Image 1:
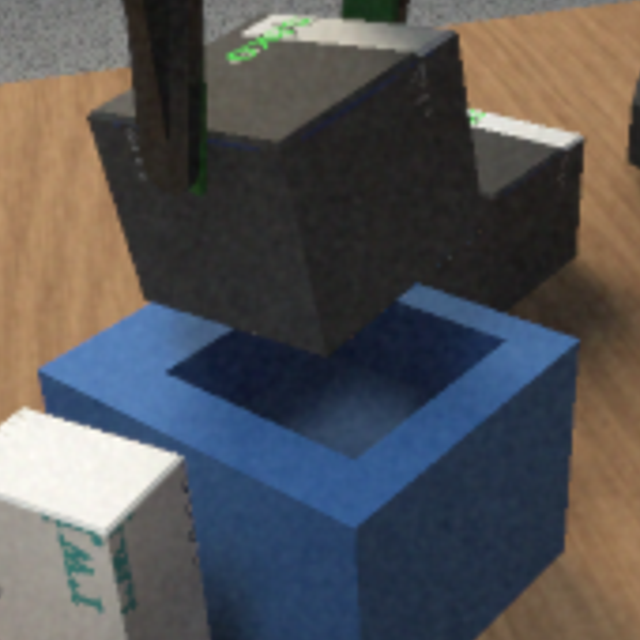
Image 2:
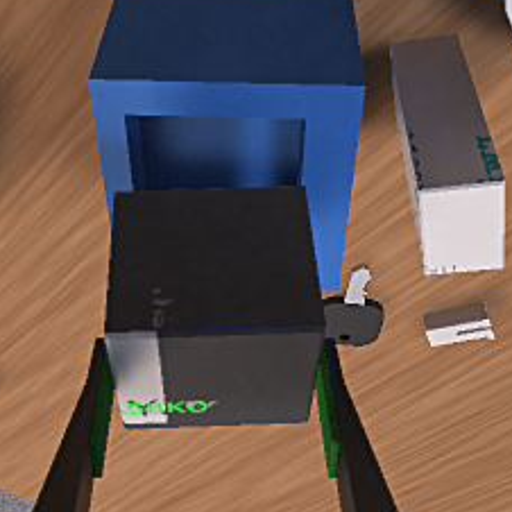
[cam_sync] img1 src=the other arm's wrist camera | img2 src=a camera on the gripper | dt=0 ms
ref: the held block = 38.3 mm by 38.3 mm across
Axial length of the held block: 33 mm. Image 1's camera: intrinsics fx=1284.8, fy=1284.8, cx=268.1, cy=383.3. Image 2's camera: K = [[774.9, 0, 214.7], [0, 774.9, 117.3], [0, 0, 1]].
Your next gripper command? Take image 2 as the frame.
Tilt the held block's back end 5.9° left and 5.6° toward the camera, pivoting on its leading end. Move the held block 3.7 mm toward the camera. Then guide it straight in.
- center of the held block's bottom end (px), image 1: [314, 268]
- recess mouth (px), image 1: [335, 356]
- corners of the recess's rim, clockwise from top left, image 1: [163, 372], [320, 273], [507, 340], [354, 460]
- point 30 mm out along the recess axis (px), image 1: [326, 185]
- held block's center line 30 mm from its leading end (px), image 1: [273, 88]
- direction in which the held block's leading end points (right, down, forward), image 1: [0.21, 0.81, 0.55]
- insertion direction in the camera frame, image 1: [0.07, 0.83, 0.56]
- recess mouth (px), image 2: [215, 182]
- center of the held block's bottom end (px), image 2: [210, 242]
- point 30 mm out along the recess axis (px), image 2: [206, 287]
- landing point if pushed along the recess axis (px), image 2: [215, 194]
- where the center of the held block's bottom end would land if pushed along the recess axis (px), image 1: [319, 348]
